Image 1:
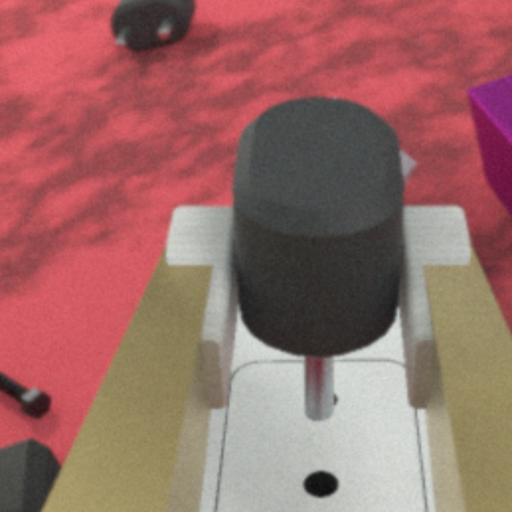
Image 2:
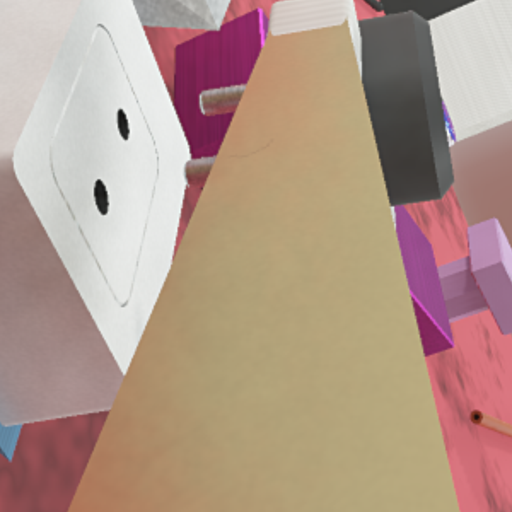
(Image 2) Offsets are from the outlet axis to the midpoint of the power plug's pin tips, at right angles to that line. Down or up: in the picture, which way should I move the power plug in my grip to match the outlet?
down
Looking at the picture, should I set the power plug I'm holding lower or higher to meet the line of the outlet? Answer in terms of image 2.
lower
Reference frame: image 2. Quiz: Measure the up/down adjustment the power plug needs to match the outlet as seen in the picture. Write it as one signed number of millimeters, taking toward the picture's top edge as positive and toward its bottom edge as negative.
-1 mm
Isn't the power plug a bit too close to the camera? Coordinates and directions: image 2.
No
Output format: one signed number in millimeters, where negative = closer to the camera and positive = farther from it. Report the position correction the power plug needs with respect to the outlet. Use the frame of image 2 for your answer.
-1
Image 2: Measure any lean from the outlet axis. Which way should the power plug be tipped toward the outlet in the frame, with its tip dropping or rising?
dropping
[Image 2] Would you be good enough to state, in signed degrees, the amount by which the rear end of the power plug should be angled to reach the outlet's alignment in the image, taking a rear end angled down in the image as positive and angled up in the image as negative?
-2°
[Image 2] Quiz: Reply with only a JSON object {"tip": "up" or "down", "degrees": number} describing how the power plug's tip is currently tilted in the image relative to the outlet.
{"tip": "up", "degrees": 2}
